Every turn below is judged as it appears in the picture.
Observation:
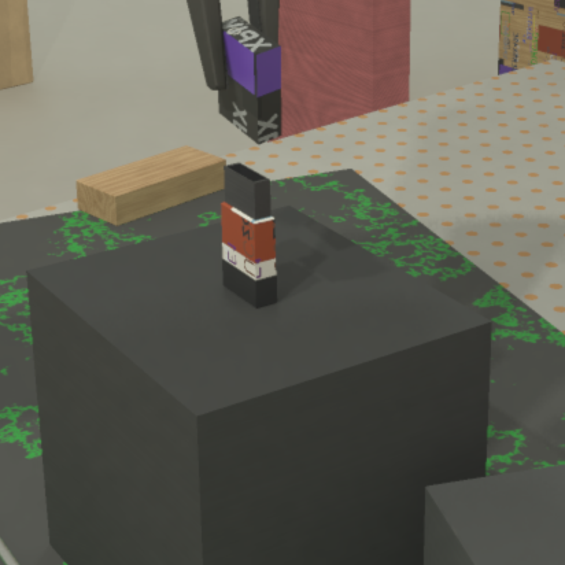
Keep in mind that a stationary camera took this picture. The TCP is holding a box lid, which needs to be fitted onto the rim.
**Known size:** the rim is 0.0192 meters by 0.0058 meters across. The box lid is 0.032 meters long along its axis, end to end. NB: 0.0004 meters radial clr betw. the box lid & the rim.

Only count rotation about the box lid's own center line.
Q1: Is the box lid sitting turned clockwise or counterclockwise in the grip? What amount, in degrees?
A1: Counterclockwise, 8.1 deg

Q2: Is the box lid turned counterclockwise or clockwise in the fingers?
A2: Counterclockwise
